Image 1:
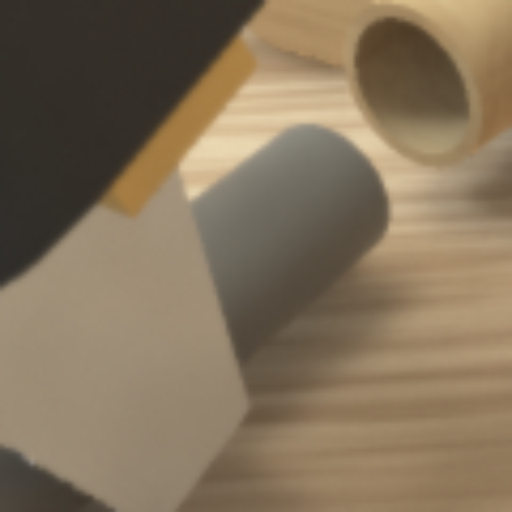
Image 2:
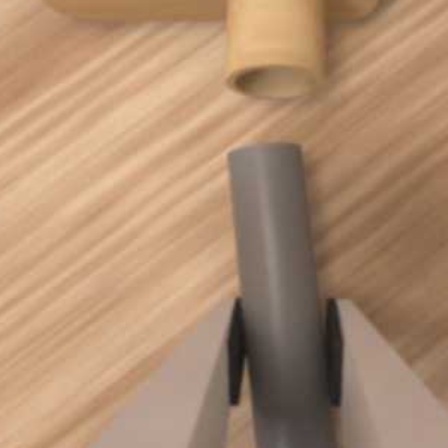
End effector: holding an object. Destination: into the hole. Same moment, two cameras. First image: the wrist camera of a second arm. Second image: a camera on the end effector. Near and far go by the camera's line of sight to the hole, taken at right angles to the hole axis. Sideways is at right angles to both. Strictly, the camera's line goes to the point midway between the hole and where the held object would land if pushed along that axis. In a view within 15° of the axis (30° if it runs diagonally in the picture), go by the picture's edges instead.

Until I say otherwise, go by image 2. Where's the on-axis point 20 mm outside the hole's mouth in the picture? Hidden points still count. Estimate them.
(274, 173)
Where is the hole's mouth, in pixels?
(275, 84)
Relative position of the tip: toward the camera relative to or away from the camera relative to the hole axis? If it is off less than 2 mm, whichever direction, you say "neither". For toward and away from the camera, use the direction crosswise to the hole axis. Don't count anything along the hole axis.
away
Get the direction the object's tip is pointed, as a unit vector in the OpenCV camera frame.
[-0.11, -0.98, 0.13]
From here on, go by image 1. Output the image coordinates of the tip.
(328, 189)
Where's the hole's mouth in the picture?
(410, 86)
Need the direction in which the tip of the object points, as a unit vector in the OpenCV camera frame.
[0.48, -0.48, 0.73]
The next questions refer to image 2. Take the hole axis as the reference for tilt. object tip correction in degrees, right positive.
7
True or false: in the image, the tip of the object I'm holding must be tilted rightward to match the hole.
True
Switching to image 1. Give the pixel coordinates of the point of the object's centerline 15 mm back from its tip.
(252, 252)
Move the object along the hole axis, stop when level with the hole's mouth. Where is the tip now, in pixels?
(400, 141)
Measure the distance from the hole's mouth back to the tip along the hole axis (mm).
13 mm
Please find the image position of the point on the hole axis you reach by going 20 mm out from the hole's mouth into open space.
(298, 157)
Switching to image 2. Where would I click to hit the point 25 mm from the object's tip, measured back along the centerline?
(276, 258)
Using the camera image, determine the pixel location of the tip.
(264, 151)
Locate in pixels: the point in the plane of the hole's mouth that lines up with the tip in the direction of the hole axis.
(265, 96)
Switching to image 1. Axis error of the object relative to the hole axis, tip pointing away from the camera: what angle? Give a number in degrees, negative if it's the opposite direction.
5
